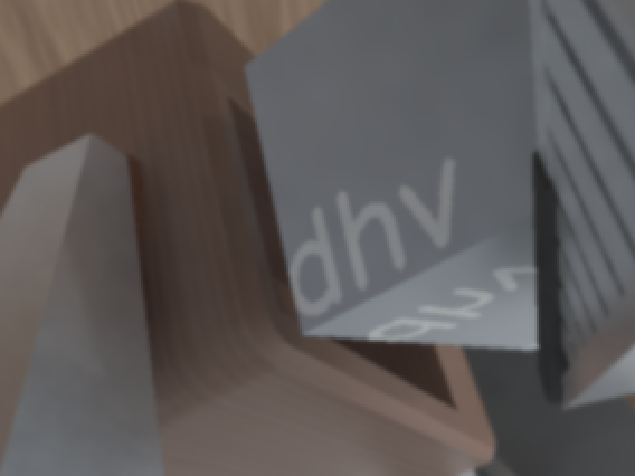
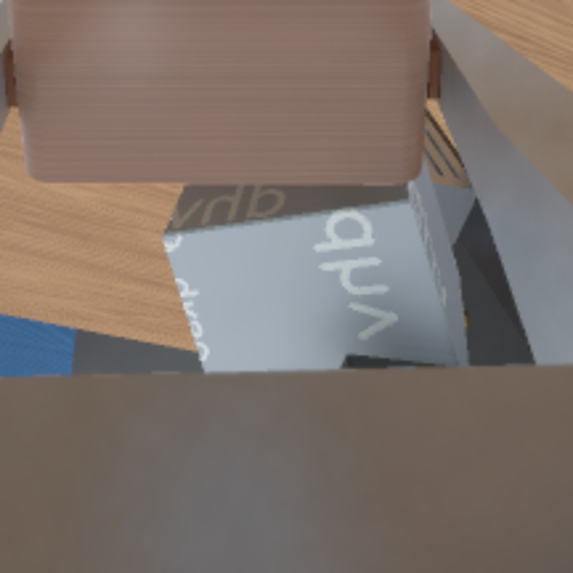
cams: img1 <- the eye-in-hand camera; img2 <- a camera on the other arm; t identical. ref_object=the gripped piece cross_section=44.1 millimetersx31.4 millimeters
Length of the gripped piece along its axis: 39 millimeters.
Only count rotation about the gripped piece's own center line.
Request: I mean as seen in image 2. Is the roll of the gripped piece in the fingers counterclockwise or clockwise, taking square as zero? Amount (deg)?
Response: 22 degrees clockwise
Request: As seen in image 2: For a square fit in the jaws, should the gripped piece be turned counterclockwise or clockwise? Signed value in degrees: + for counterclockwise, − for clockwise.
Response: 22
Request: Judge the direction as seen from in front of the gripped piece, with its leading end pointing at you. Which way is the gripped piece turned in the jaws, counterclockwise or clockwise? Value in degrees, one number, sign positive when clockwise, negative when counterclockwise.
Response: 22
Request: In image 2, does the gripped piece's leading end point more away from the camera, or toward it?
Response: Toward
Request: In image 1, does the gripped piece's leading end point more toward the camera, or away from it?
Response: Away
